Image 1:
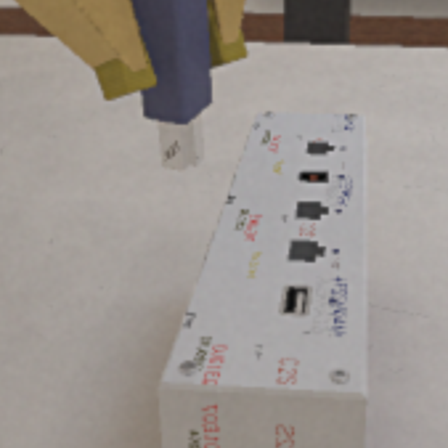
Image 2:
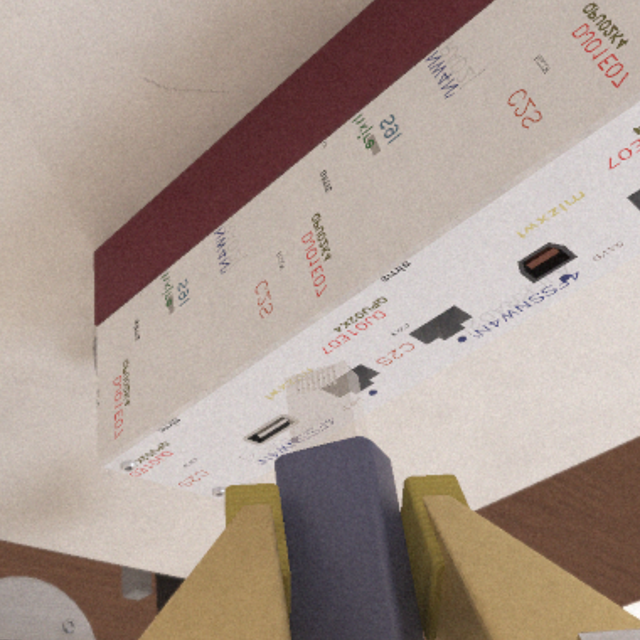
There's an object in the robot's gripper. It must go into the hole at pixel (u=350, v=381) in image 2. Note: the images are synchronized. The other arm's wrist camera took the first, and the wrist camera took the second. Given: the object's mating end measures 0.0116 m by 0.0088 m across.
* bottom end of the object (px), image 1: [182, 160]
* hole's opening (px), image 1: [303, 250]
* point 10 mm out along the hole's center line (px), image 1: [303, 216]
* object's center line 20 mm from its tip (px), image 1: [177, 92]
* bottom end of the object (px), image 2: [321, 375]
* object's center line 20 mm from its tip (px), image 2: [336, 487]
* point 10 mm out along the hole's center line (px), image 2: [361, 420]
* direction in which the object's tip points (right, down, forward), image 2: [-0.05, -0.76, 0.64]
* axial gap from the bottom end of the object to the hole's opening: 18.5 mm
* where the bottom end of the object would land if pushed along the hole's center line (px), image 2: [300, 295]
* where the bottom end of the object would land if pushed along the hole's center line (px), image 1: [186, 221]

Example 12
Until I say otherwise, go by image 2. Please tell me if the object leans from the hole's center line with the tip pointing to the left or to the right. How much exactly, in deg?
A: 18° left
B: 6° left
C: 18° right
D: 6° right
D

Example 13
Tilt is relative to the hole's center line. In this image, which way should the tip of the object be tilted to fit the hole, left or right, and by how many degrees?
Left, 6 degrees

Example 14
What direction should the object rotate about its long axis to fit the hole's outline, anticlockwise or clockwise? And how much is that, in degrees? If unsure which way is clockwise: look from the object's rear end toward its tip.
17° anticlockwise

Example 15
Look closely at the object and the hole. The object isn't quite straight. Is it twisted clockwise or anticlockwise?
clockwise

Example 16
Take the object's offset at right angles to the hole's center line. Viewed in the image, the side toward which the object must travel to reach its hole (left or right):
Right

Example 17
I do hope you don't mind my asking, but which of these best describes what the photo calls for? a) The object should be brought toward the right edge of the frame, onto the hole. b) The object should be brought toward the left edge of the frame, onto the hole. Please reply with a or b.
a

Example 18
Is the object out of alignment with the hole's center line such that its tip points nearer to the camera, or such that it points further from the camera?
nearer

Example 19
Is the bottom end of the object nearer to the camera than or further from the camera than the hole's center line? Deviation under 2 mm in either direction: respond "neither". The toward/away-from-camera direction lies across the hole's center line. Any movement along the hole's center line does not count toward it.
nearer

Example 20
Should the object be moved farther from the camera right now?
Yes
